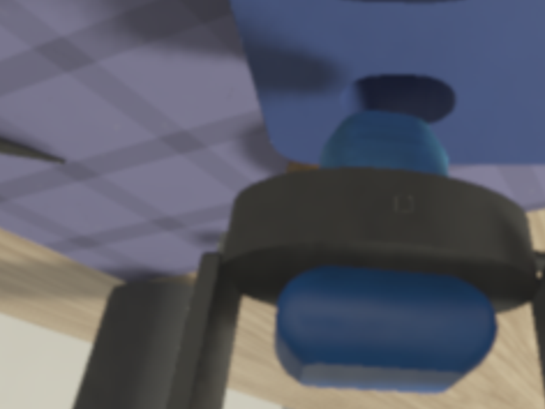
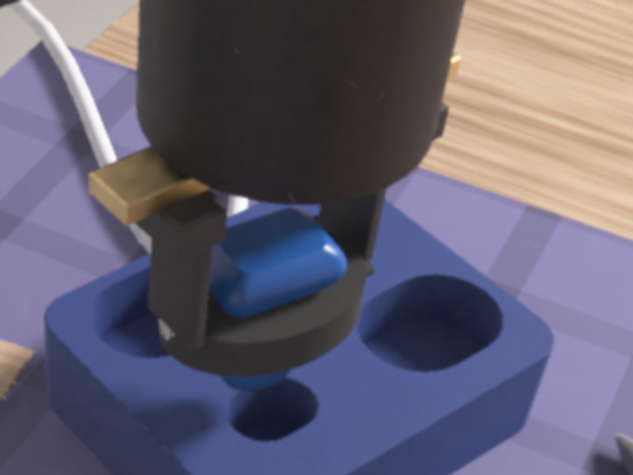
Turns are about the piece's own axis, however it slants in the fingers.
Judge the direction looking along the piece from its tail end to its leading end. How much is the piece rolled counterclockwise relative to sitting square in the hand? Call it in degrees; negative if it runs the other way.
-9.7
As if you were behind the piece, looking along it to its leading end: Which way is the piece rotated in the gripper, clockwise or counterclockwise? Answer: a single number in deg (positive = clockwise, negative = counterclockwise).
9.7
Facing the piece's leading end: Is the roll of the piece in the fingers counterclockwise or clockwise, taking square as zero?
counterclockwise
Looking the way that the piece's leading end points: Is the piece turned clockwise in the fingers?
yes
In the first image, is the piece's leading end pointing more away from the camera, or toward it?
away
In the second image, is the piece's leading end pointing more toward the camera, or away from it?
away
